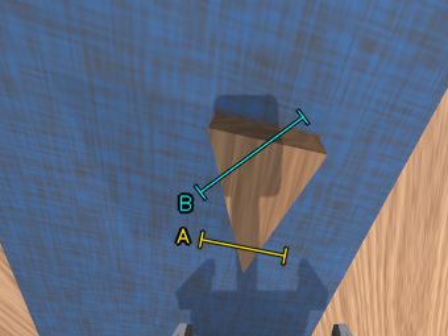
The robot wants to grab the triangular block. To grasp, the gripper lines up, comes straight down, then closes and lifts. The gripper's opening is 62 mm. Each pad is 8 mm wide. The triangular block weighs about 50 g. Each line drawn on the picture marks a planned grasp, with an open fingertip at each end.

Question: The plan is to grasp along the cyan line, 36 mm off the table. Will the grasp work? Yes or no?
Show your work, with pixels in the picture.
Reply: Open fingertips: [200, 192] and [303, 117]
Way in: clear.
Between the pads: nothing. They close 2 mm short of it.
Answer: No
